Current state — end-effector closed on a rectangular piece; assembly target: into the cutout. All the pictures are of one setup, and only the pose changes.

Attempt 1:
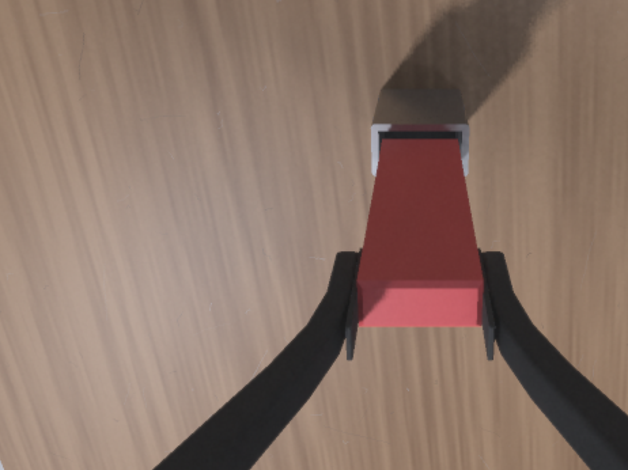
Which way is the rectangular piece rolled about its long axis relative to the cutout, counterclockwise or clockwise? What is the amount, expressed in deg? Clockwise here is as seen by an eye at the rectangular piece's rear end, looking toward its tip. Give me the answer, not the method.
0°

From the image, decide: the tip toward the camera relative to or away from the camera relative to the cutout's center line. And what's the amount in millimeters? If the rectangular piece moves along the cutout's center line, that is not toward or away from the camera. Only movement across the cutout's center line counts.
0 mm

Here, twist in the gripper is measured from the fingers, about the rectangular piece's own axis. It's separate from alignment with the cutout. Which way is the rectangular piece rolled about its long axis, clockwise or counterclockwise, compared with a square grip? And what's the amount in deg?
0°
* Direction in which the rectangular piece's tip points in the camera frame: [0.00, -0.35, 0.94]

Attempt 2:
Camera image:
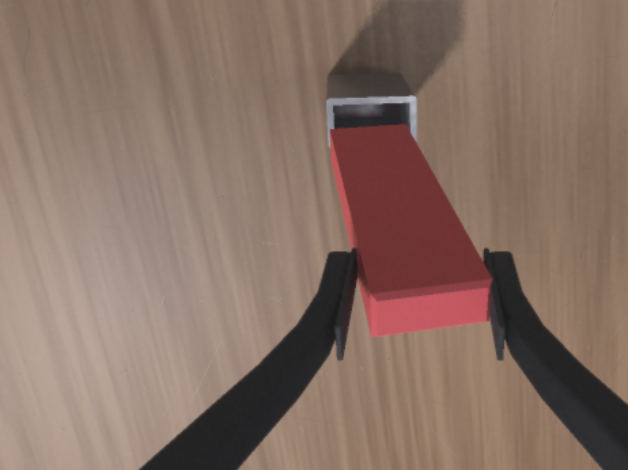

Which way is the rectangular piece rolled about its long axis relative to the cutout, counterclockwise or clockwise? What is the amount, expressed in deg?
0°

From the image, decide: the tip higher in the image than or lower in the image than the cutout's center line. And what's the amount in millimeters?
0 mm

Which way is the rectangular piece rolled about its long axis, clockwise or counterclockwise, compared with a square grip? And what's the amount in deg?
Clockwise, 1°
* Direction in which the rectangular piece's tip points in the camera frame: [-0.22, -0.41, 0.89]
